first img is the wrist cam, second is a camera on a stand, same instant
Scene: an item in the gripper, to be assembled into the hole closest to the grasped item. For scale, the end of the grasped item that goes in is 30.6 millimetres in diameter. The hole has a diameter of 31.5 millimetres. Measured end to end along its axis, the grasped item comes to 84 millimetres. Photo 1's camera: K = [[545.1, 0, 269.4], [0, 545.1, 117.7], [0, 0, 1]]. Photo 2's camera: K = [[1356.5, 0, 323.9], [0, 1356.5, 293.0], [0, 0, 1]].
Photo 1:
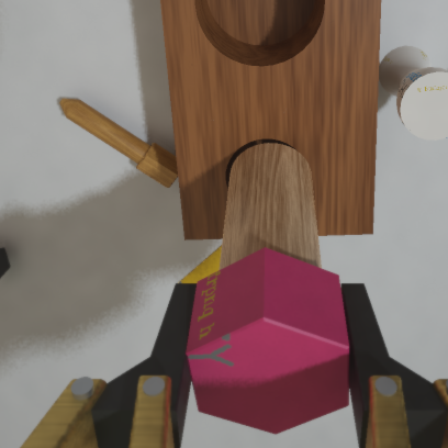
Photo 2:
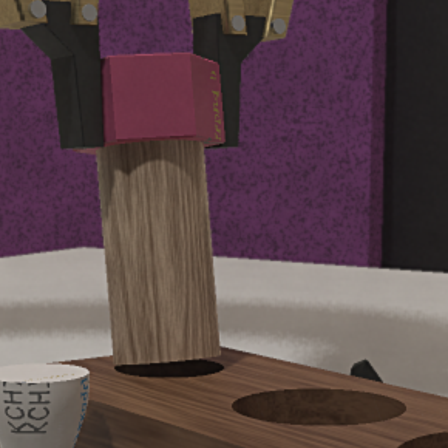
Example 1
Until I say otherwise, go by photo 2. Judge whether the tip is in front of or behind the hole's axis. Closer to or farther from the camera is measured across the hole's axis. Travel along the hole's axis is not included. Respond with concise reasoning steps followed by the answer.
Photo 2: tip at (167, 359), hole at (169, 367)
Photo 1: tip at (270, 177), hole at (266, 177)
Let g be the gap along the axis, d the offset away from photo 2's camera, and s the offset to the right in photo 2
s ≈ -0.6 mm
In photo 2 it looks 2.2 mm out along the axis: 0.98 g + 0.18 d = 2.2
In photo 1 it looks 0.2 mm out along the axis: 0.44 g + 0.76 d - 0.48 s = 0.2
Solving: g = 2.5 mm, d = -1.6 mm
Answer: in front
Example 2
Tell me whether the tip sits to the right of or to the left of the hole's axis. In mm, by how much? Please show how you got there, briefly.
Tip at (167, 359), hole at (169, 367)
Gap along the axis ≈ 2.6 mm
Pushed straight in, it lands at (167, 368)
Its miss has a component of 2.2 px to the left
Scale that way ≈ 3.51 px/mm
Offset = 2.2 / 3.51 = 0.6 mm
Answer: left, 0.6 mm
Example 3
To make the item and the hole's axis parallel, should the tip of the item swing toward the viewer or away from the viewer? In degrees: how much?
away, 8 deg
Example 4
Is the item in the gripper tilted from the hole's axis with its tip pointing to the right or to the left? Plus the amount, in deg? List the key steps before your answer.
Tip at (167, 359)
50 mm back along its center line: (153, 185)
If it were straight, that would be at (167, 184)
The difference has a component of 14.7 px to the left
At about 3.55 px/mm, that's 14.7 / 3.55 = 4.1 mm
Its rear end leans asin(4.1 / 50) = 5° that way, so its tip points to the right
Answer: right, 5 deg
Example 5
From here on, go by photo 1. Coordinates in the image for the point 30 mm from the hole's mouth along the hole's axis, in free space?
(266, 217)
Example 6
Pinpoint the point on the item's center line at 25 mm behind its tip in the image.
(270, 221)
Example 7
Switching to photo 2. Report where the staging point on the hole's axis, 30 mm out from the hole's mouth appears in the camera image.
(169, 263)
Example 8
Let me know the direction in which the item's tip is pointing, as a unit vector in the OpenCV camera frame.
[0.08, 1.00, 0.00]
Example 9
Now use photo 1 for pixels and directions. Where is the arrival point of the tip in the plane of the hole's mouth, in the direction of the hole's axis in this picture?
(270, 174)
